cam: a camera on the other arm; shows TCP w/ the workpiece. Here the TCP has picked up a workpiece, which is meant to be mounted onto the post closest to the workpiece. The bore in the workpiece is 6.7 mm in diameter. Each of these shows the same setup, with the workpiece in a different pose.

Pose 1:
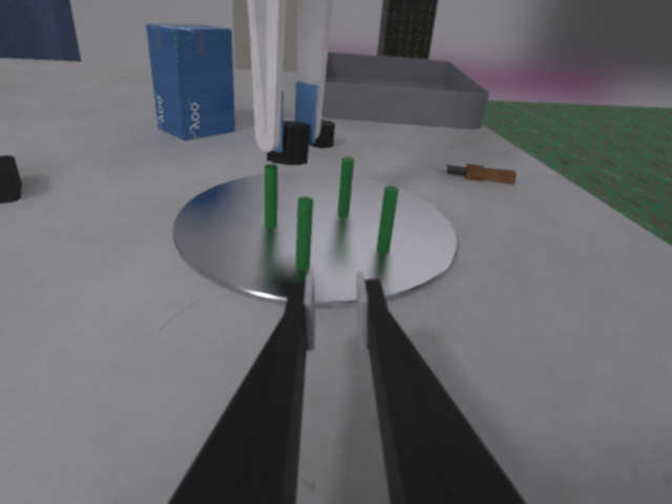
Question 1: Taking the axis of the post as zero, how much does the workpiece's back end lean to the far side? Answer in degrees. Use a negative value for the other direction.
7
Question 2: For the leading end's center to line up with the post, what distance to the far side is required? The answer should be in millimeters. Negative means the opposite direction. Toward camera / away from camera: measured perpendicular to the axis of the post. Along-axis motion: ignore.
-4.8
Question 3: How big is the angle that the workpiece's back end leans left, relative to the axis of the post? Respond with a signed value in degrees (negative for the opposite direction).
-2
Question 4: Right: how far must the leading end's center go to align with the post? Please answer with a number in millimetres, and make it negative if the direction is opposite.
-7.7

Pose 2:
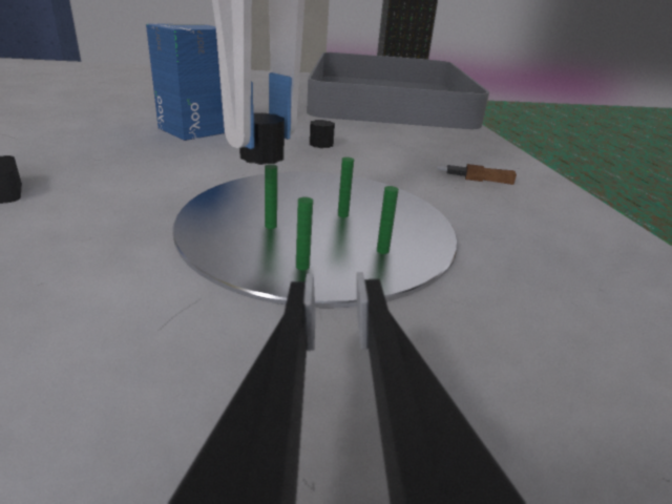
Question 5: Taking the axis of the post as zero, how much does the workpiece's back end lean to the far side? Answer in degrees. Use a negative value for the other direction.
0
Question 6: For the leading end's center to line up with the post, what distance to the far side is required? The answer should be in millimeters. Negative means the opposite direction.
6.6
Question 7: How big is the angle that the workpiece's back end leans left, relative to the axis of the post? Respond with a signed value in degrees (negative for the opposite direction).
0
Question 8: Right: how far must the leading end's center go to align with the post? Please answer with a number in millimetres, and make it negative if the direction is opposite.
4.1

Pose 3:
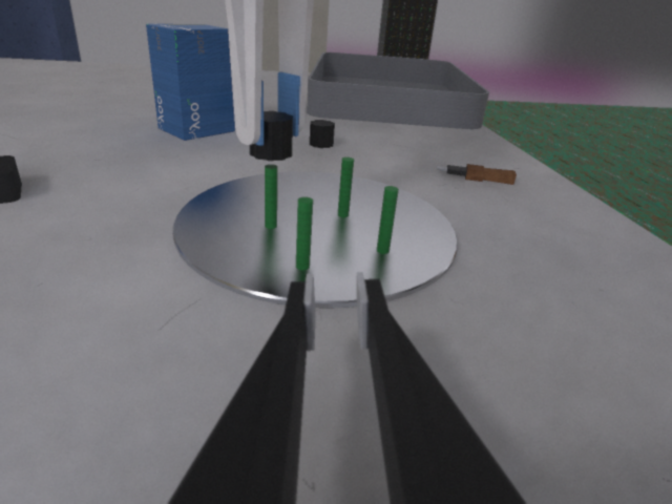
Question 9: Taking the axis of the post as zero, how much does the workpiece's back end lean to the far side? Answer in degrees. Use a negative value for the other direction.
0
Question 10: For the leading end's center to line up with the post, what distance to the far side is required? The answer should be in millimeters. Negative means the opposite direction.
0.0
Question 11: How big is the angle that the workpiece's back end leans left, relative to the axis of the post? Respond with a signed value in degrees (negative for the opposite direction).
0
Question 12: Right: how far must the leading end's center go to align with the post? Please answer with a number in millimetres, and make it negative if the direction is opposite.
0.0
